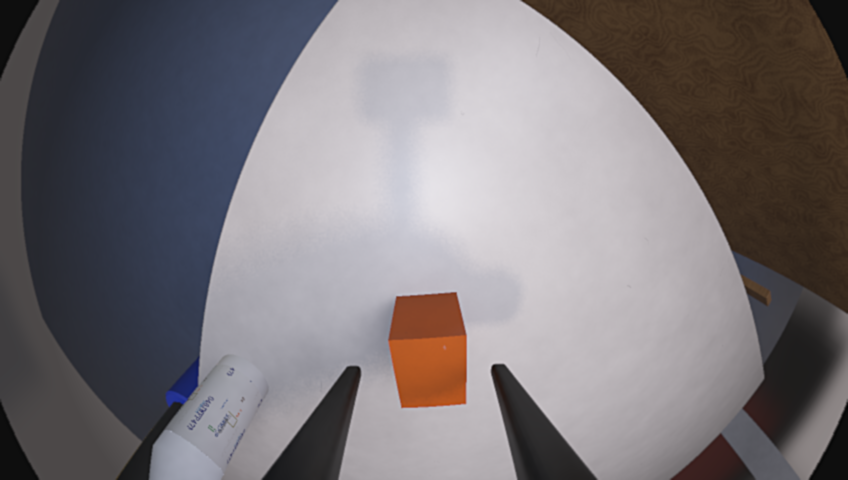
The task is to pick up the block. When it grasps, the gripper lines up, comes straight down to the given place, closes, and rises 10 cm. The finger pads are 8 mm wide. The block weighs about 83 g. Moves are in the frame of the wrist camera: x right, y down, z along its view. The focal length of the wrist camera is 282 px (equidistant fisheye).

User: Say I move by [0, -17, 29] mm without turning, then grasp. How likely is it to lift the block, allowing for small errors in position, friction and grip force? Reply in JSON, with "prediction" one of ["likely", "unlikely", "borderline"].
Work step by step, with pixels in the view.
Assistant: Open fingertips: [370, 320] and [481, 319]
Their height above the table: 24 mm
Way in: clear.
The fingers overlap it by 23 mm from their tips.
Width at the pads: 38 mm
Once gripped, the pads press on it about 5° from head-on.
Weight: about 83 g
Center of mass: [430, 350], 23 mm horizontally from the middle of where it's gripped
The pads can hold that.
Answer: {"prediction": "likely"}

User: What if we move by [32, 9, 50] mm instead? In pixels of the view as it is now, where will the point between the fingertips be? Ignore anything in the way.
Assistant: [474, 349]

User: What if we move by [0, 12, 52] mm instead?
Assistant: [425, 352]
